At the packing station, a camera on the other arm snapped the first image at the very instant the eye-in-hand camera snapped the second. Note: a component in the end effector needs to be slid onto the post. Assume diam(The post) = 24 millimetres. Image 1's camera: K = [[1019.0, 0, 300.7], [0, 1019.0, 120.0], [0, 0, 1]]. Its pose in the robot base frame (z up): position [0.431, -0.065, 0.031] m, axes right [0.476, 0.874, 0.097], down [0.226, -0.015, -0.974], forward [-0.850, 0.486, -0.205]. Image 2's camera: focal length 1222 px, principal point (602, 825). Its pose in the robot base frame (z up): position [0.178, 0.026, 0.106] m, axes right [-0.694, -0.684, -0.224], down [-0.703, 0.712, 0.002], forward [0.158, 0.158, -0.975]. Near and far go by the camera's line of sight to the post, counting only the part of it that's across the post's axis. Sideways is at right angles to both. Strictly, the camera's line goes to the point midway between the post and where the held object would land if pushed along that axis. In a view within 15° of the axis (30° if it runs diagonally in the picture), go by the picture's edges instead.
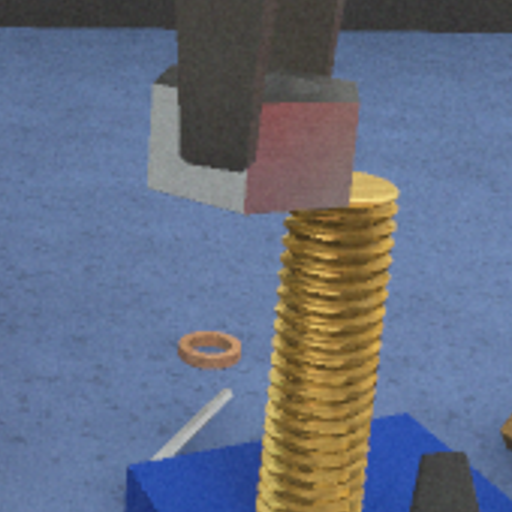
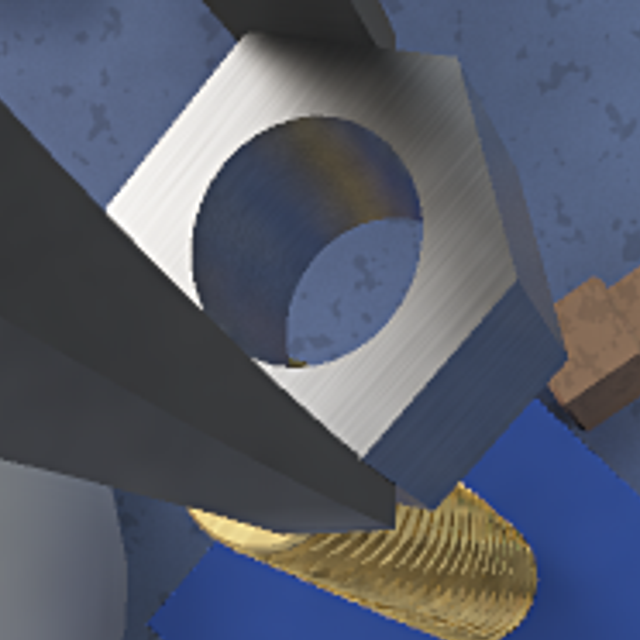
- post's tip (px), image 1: (344, 182)
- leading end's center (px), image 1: (252, 182)
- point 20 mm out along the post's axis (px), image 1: (354, 88)
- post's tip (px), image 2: (260, 452)
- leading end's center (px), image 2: (385, 326)
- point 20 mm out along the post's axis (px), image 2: (161, 393)
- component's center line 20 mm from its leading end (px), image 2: (305, 244)
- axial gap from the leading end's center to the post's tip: 0.0004 m
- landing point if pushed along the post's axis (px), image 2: (386, 327)
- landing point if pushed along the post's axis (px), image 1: (252, 184)
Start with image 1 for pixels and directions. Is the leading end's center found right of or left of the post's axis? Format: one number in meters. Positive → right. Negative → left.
-0.0186
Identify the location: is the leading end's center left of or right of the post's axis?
left
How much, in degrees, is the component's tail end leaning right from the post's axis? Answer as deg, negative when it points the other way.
-1
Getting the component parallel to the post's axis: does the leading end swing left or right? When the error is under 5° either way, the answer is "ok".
ok
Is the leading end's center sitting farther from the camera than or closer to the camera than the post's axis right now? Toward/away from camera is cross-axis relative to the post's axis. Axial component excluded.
closer
